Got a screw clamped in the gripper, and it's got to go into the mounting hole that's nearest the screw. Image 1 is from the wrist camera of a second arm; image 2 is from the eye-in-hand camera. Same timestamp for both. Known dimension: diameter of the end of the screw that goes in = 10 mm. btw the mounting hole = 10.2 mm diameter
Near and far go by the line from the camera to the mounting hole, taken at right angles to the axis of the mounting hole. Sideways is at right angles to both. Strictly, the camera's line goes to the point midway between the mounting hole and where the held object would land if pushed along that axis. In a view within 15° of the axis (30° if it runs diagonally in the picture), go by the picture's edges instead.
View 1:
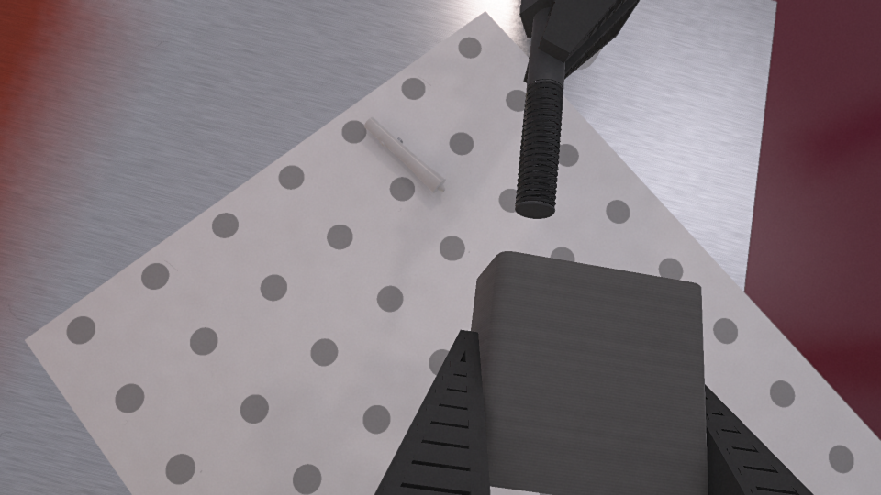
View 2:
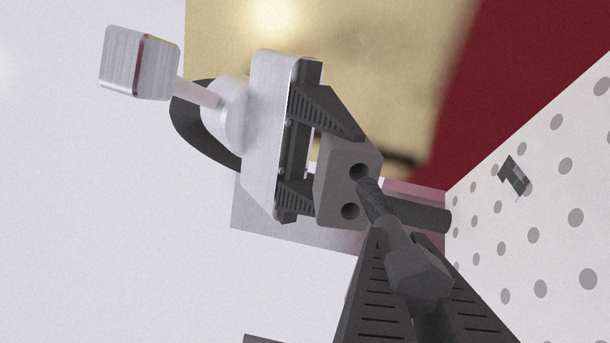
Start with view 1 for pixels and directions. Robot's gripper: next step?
It's lined up and straight, so slide it straight in.
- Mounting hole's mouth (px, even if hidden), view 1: (528, 277)
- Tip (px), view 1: (534, 211)
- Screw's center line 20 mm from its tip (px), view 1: (540, 140)
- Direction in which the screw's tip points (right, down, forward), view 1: [-0.14, 0.94, -0.31]
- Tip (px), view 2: (366, 186)
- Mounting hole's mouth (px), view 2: (359, 172)
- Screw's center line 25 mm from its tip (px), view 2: (379, 212)
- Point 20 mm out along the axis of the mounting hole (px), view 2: (367, 189)
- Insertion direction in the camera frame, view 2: [-0.03, -0.36, 0.93]
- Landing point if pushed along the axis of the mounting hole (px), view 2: (359, 172)
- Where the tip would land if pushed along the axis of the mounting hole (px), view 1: (529, 277)
